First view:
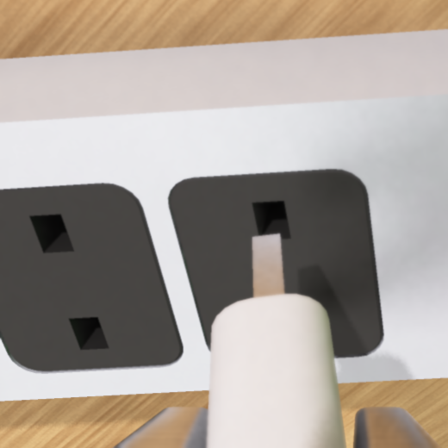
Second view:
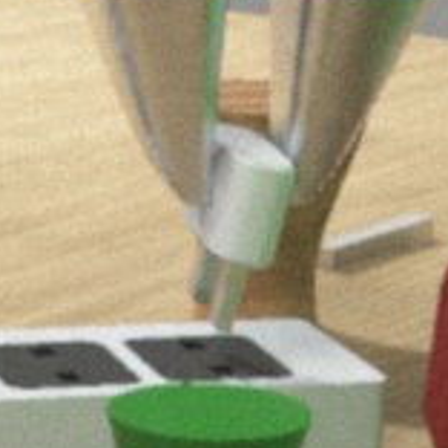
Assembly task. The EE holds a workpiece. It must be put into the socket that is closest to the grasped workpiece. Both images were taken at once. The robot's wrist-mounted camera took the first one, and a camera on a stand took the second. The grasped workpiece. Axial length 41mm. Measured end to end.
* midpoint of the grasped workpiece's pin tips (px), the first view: [274, 303]
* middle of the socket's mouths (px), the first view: [282, 273]
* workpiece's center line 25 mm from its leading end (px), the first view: [282, 439]
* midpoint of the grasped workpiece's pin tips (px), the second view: [208, 313]
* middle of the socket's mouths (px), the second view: [206, 357]
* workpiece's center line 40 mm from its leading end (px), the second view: [249, 149]
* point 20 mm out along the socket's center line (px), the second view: [210, 273]
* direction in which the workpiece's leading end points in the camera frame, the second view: [-0.24, 0.96, 0.17]
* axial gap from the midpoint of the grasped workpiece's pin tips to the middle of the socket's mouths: 10 mm
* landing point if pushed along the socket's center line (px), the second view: [206, 354]
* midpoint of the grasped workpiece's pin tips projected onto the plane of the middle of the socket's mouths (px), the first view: [283, 263]

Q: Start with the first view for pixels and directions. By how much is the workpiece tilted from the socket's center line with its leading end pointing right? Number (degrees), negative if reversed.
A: -11

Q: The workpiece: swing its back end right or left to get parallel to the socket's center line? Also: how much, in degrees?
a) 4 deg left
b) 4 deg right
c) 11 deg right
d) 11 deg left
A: d

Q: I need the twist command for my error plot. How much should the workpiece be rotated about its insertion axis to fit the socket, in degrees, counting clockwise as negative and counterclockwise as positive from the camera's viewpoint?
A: 4°

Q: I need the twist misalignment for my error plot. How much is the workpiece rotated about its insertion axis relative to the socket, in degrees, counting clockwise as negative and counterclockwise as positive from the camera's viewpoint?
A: -4°

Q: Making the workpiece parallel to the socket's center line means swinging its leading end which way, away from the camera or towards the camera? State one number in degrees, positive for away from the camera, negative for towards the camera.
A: 1

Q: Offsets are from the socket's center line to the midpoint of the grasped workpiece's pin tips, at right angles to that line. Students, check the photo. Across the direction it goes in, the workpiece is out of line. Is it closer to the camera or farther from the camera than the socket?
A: Closer

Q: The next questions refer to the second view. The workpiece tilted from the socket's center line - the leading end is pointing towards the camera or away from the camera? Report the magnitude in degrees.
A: away, 1 deg
